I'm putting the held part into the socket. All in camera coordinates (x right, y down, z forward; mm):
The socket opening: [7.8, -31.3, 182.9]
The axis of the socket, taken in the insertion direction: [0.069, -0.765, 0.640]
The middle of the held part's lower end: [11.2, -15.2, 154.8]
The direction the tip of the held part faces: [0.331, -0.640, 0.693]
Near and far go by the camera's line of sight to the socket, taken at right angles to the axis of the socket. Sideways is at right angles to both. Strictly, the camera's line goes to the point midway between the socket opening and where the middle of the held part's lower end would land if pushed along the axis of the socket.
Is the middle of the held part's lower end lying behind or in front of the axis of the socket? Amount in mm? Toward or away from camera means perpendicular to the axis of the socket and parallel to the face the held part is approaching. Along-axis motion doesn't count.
In front, 11 mm
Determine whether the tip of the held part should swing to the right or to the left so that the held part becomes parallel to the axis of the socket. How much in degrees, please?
Left, 15°
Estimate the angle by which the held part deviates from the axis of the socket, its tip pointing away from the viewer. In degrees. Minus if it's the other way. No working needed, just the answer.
+7
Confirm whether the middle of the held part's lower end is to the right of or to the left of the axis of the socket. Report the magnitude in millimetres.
Right, 6 mm
